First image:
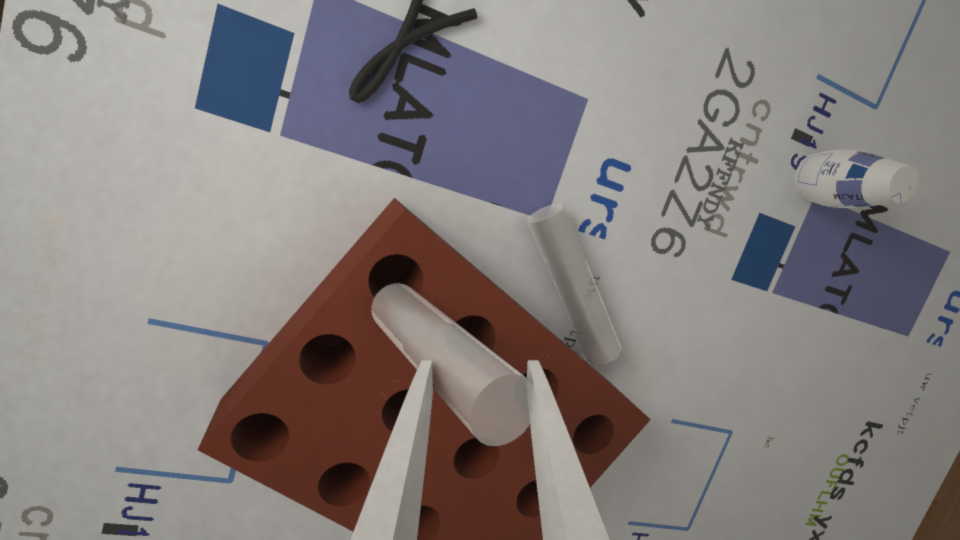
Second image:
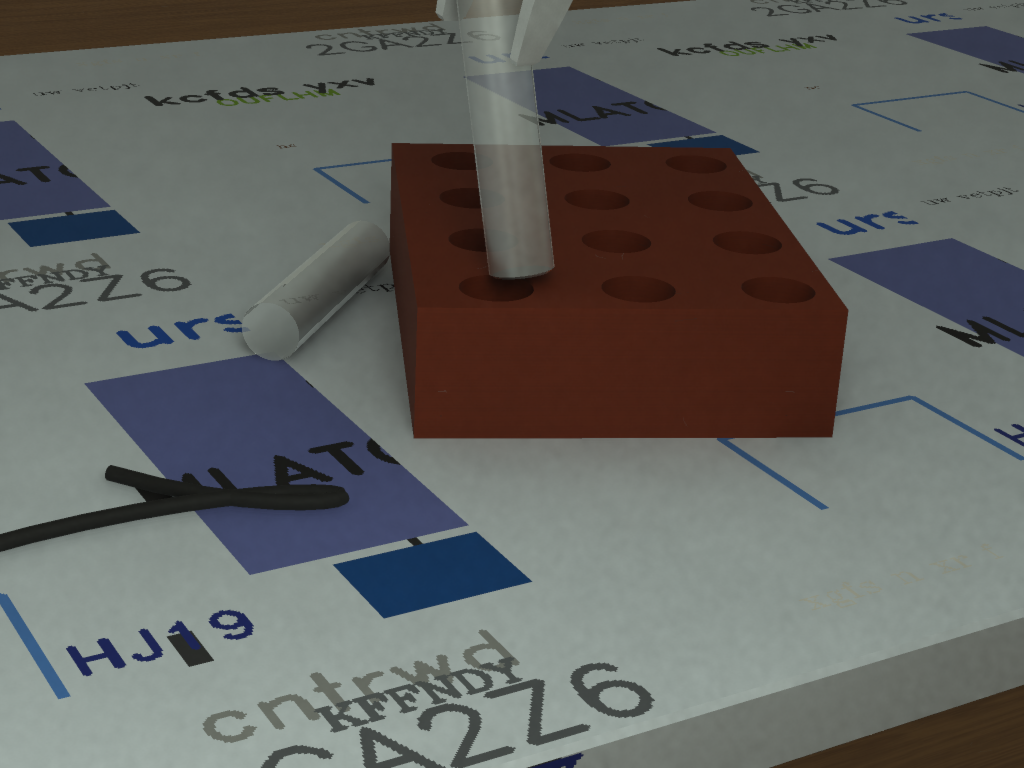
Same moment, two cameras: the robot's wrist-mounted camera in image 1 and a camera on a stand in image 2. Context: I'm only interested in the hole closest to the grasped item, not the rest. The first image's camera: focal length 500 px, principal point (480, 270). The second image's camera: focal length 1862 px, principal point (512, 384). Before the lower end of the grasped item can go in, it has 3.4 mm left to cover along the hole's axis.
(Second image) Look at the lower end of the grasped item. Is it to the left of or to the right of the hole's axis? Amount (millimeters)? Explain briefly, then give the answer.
Leading end at (522, 272), hole at (496, 287)
Gap along the axis ≈ 3.4 mm
Pushed straight in, it lands at (521, 281)
Its miss has a component of 24.9 px right
Scale that way ≈ 2.78 px/mm
Offset = 24.9 / 2.78 = 9.0 mm
Answer: 9.0 mm right
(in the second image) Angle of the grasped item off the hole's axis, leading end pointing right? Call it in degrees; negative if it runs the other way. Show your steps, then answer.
Leading end at (522, 272)
50 mm back along its center line: (506, 135)
If it were straight, that would be at (528, 138)
The difference has a component of 22.8 px left
At about 2.83 px/mm, that's 22.8 / 2.83 = 8.1 mm
Its rear end leans asin(8.1 / 50) = 9° that way, so its leading end points right
Answer: 9
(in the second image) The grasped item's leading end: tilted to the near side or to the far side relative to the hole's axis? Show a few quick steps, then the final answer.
If it were straight, the grasped item would be seen about 70° from end-on
It's seen about 78° from end-on
Its rear end leans 78 - 70 = 8° to the far side, so its leading end points to the near side
Answer: Near side
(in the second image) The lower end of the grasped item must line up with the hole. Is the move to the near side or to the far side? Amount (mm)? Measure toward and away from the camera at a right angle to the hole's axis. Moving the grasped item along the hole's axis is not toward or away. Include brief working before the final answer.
The second image: leading end at (522, 272), hole at (496, 287)
The first image: leading end at (394, 306), hole at (396, 280)
Let g be the gap along the axis, d the offset away from the second image's camera, and s the offset to the right in the second image
s ≈ 9.0 mm
In the second image it looks 6.0 mm out along the axis: 0.94 g + 0.35 d = 6.0
In the first image it looks 11.6 mm out along the axis: 0.29 g + 0.88 d + 0.38 s = 11.6
Solving: g = 3.3 mm, d = 8.2 mm
Answer: 8.2 mm to the near side
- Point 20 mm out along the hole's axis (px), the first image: (400, 292)
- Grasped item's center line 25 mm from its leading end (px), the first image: (412, 323)
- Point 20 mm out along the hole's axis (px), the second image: (498, 235)
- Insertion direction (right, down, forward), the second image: [-0.05, 0.92, 0.40]
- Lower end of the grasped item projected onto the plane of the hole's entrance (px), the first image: (394, 304)
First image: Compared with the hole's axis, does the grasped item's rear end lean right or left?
Right
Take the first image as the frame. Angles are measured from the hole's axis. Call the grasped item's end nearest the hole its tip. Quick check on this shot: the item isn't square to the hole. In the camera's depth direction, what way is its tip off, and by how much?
Toward the camera, 4°
